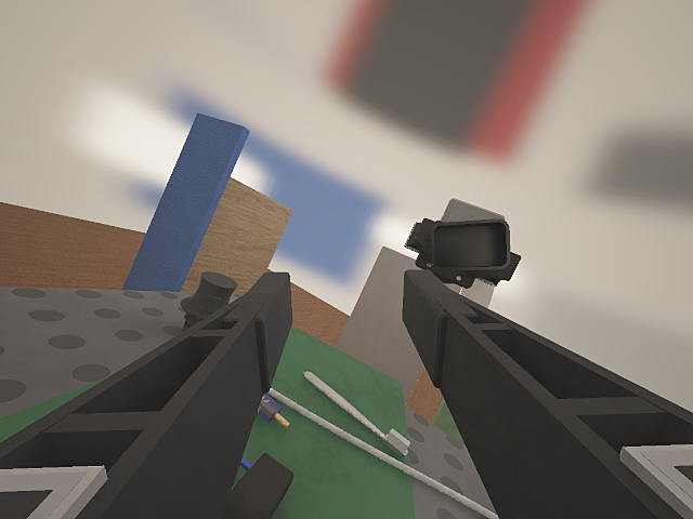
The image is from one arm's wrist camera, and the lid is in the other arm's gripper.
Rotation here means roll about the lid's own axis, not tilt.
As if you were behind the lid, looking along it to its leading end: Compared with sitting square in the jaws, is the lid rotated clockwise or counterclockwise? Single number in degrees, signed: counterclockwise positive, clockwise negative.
-27

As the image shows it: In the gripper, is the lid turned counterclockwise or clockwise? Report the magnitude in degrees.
27 degrees counterclockwise

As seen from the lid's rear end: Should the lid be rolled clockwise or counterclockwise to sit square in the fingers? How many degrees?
27 degrees counterclockwise

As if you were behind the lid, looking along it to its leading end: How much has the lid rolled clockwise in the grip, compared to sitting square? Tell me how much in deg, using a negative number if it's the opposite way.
27

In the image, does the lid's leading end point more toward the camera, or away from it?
Toward
